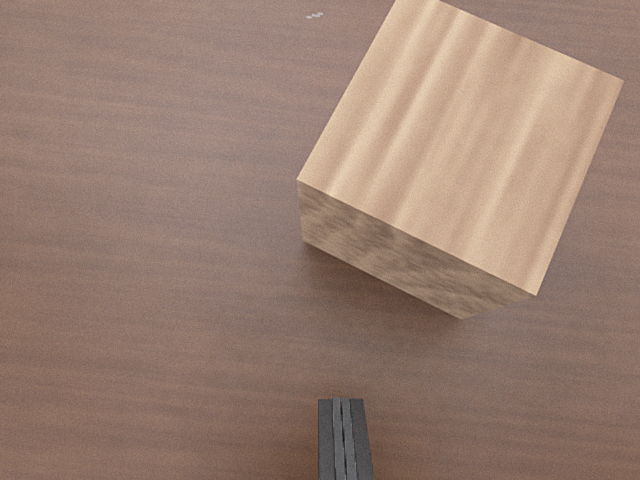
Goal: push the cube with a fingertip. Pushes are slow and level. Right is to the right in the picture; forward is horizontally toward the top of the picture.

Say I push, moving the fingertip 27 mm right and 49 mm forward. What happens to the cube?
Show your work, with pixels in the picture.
The push goes from (340, 424) to (449, 211).
In the picture, it goes mostly up.
The center of mass is at (436, 173). Projected to the push's height, it's at (424, 193).
The push's line passes right of the center of mass.
Pushing up, right of the center of mass, turns it counterclockwise.
Answer: It slides, and turns counterclockwise by about 30° (seen from above).
